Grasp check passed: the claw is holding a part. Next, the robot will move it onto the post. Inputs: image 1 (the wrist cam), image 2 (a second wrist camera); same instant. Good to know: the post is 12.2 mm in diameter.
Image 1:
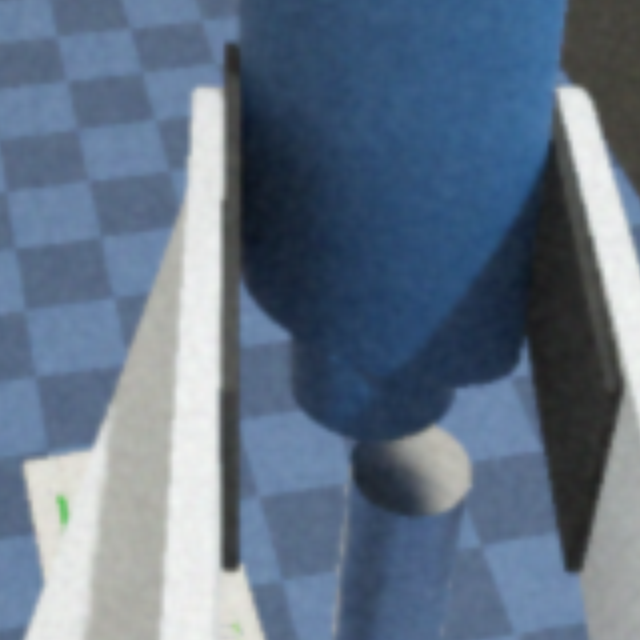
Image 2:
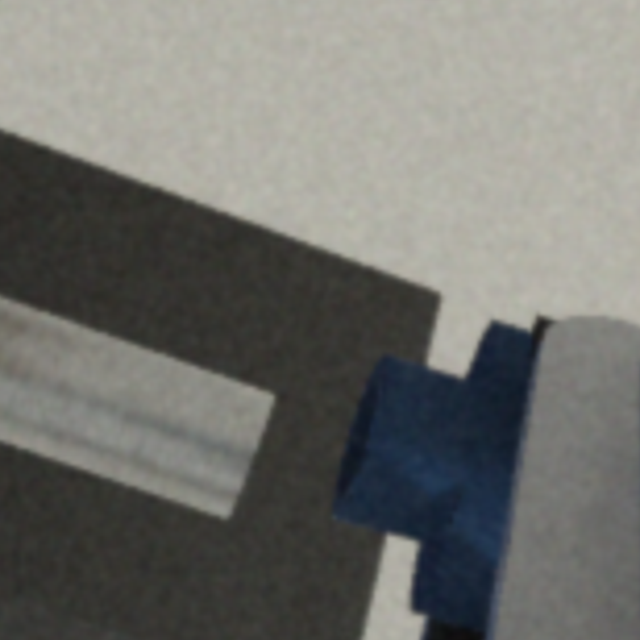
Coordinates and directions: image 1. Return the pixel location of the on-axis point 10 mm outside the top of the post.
(418, 401)
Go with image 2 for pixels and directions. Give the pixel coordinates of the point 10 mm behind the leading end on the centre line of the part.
(455, 462)
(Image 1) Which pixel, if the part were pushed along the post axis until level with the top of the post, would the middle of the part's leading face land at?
(366, 441)
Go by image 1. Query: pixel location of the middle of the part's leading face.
(373, 382)
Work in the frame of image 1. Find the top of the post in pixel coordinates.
(409, 467)
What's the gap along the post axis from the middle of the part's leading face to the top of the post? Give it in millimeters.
9.1 mm
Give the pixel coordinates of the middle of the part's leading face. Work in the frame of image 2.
(359, 435)
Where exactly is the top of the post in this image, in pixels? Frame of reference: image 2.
(251, 456)
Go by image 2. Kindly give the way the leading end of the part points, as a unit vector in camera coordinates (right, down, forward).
[-0.93, -0.32, -0.19]
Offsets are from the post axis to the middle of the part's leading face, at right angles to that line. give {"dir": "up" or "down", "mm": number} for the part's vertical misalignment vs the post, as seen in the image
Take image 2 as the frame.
{"dir": "up", "mm": 5.2}
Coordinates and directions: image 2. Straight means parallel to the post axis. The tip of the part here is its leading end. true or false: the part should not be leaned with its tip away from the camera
false
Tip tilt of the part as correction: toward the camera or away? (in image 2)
As correction, the tip should be tilted 3° away from the camera.
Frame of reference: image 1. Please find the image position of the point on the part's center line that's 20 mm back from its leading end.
(381, 225)
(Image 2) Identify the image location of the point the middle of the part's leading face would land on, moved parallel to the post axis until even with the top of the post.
(271, 403)
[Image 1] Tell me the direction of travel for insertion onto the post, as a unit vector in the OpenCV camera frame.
[-0.02, 0.77, 0.64]
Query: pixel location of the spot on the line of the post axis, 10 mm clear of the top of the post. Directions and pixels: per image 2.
(348, 490)
